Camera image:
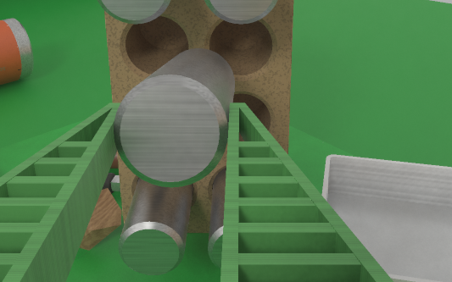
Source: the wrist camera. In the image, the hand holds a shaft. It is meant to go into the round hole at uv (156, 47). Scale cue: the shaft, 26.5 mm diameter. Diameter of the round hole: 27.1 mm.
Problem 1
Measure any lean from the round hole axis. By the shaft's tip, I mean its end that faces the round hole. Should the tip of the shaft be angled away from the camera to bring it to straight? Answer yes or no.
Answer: no

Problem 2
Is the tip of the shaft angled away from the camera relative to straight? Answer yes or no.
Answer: yes

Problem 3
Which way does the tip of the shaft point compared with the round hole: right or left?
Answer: Right

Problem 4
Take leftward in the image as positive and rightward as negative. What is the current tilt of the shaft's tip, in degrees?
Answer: -5°

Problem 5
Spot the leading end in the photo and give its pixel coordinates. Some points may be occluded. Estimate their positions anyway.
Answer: (199, 83)

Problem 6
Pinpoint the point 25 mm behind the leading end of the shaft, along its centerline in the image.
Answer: (192, 94)

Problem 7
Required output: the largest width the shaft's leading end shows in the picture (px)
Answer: 61

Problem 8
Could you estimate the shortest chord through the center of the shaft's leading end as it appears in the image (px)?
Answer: 60

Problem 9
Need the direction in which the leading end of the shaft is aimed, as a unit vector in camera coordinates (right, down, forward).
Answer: [0.01, -0.09, 1.00]

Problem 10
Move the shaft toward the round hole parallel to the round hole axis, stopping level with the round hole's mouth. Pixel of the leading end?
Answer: (204, 53)

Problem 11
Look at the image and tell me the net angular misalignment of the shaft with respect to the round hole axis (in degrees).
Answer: 15
